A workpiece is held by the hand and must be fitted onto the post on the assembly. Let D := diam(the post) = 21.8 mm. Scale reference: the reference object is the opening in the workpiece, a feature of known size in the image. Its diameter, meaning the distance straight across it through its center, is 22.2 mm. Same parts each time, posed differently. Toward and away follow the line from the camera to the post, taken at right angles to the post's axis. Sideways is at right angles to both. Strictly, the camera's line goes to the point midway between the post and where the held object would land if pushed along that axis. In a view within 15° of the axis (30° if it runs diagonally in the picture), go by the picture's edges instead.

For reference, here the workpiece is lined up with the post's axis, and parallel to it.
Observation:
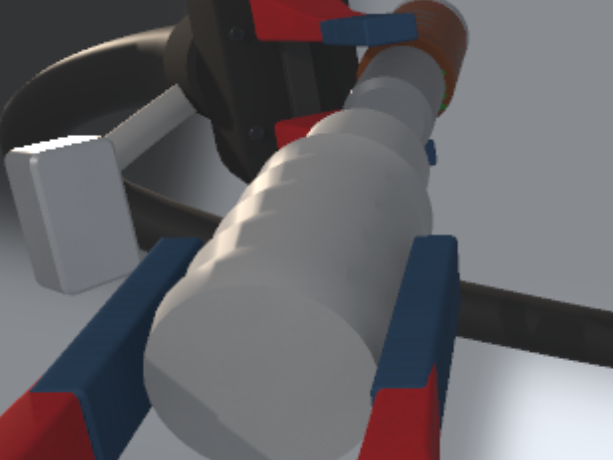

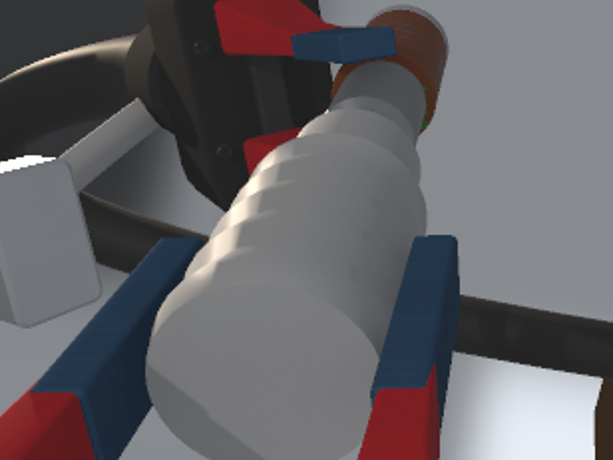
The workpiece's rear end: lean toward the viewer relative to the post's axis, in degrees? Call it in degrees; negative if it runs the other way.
0

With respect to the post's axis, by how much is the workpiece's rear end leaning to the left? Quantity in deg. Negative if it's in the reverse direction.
0
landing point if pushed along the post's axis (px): (365, 146)

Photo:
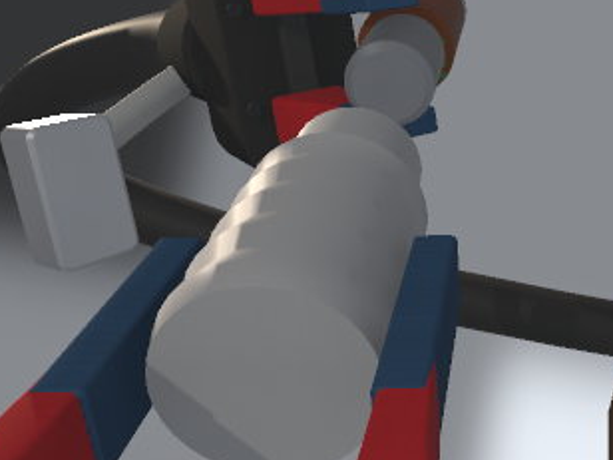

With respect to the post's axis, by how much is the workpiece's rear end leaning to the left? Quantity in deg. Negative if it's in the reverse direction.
-1
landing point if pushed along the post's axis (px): (380, 115)

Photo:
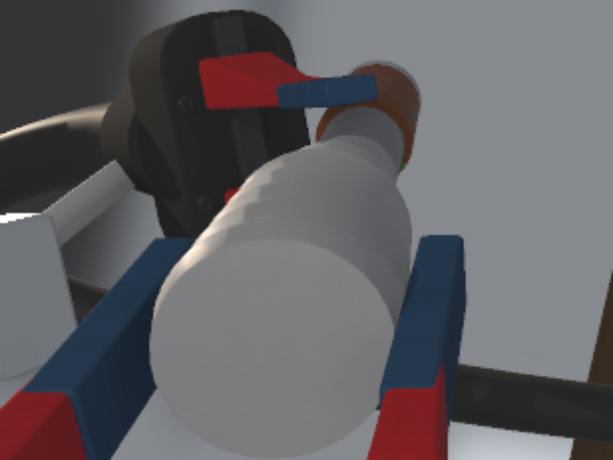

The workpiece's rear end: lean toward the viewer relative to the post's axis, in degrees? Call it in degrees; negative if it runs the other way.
6

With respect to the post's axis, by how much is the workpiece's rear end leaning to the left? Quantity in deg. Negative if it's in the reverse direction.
0
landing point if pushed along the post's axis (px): (348, 164)

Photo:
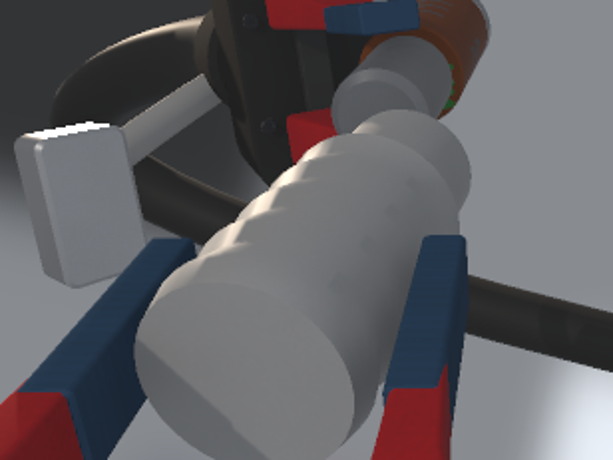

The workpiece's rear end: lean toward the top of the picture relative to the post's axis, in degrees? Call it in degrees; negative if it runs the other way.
0

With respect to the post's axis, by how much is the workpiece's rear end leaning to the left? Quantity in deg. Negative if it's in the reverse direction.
5
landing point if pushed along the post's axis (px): (417, 153)
